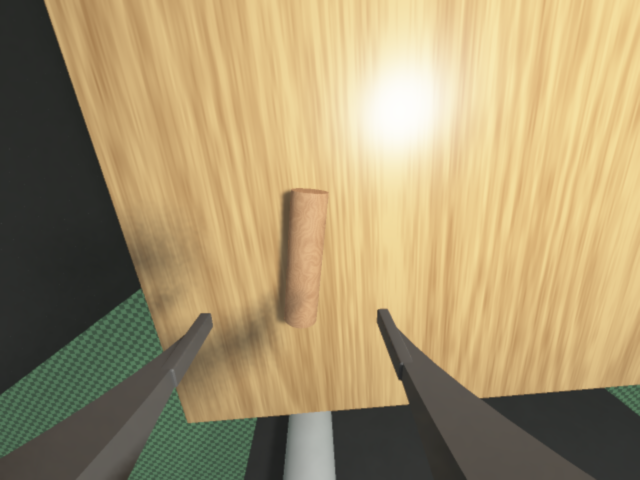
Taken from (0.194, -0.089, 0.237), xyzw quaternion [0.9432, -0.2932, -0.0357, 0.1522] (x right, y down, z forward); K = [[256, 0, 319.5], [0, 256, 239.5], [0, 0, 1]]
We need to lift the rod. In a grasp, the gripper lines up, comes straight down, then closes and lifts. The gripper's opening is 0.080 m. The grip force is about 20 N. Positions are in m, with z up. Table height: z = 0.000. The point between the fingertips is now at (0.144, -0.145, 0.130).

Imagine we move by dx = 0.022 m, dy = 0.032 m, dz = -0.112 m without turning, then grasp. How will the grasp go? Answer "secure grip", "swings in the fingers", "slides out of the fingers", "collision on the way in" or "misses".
secure grip

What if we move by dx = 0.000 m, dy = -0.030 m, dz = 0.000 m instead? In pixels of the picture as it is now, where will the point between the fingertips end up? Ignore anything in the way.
(329, 358)

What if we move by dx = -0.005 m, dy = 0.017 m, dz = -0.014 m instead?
(270, 283)

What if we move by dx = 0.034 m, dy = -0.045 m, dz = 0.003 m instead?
(402, 349)

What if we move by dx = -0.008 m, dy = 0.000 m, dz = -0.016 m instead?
(285, 307)

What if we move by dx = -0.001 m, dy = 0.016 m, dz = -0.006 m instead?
(274, 288)

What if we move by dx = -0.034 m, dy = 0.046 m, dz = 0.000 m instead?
(176, 284)

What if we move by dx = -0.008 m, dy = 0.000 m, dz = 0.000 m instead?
(281, 325)

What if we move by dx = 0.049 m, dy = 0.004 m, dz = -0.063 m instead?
(355, 223)
